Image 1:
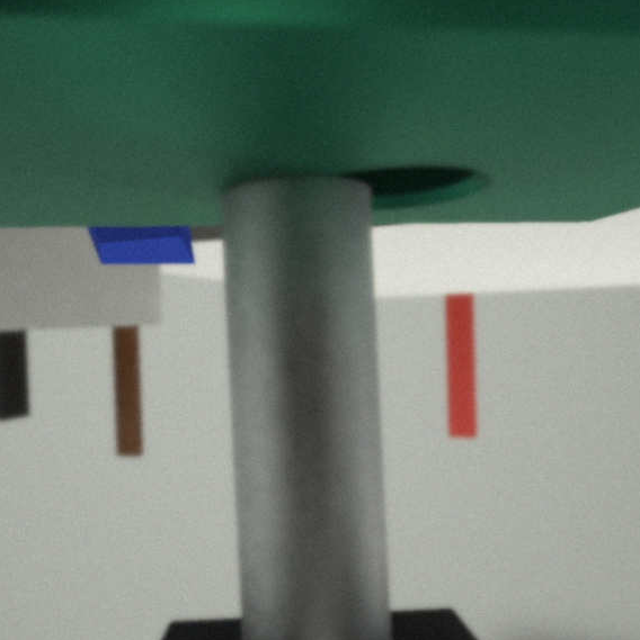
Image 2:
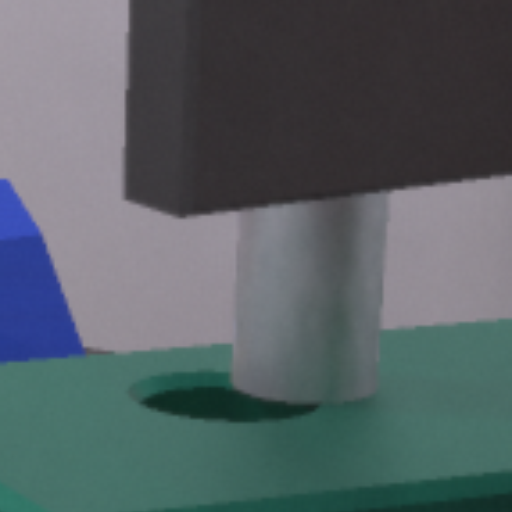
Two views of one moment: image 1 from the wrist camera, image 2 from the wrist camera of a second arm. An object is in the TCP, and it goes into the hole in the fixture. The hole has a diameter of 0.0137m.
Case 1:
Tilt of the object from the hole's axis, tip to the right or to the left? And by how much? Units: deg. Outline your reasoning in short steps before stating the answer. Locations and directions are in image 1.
Tip at (294, 196)
30 mm back along its center line: (312, 564)
If it were straight, that would be at (305, 564)
The difference has a component of 7.2 px to the right
At about 12.26 px/mm, that's 7.2 / 12.26 = 0.6 mm
Its back end leans asin(0.6 / 30) = 1° that way, so its tip points to the left
=> Left, 1°
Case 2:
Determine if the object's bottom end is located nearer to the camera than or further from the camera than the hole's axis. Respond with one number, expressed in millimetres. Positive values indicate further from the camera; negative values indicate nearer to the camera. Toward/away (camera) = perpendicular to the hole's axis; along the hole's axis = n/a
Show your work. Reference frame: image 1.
Image 1: tip at (294, 196), hole at (389, 191)
Image 2: tip at (303, 383), hole at (225, 395)
Let g be the gap along the axis, d the offset away from image 1's camera, and s the offset to the right in image 1
s ≈ -7.6 mm
In image 1 it looks -0.2 mm out along the axis: 0.98 g + 0.21 d + 0.02 s = -0.2
In image 2 it looks 6.4 mm across the axis (right is positive): -0.71 d - 0.71 s = 6.4
Solving: g = 0.3 mm, d = -1.4 mm
=> -1.4
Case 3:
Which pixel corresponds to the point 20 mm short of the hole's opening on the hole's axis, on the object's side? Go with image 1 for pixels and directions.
(395, 435)
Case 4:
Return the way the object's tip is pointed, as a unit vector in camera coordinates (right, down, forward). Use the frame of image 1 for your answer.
[-0.05, -1.00, -0.01]
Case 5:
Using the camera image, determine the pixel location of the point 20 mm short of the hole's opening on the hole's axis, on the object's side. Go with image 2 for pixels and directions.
(239, 148)
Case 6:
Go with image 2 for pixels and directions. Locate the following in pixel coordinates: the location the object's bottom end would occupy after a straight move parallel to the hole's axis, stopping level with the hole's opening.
(303, 386)
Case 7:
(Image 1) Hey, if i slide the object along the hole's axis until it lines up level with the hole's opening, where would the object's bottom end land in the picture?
(294, 193)
